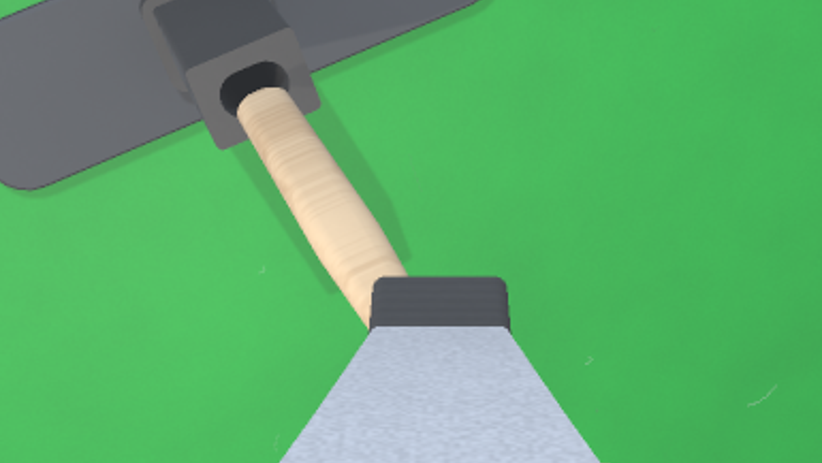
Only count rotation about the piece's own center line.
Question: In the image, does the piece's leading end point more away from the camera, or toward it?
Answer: away
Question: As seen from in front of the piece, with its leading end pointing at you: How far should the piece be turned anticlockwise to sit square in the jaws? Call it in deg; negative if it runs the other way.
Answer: 18
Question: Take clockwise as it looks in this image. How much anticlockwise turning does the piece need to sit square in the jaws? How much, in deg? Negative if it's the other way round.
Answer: -18
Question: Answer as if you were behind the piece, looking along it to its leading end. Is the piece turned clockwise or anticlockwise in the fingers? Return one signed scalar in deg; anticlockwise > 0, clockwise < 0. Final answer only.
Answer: 18
